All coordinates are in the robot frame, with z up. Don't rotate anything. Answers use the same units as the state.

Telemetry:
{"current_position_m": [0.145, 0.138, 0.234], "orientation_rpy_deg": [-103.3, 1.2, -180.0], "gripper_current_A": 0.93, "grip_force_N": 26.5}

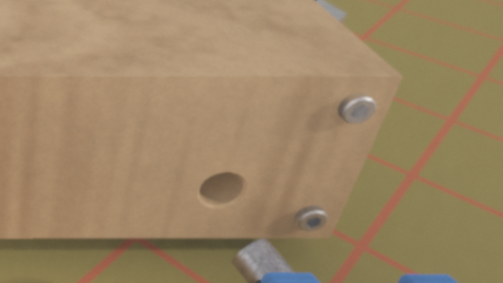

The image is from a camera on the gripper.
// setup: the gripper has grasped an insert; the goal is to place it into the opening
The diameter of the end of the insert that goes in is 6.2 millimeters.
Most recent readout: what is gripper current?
0.93 A

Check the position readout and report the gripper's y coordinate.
0.138
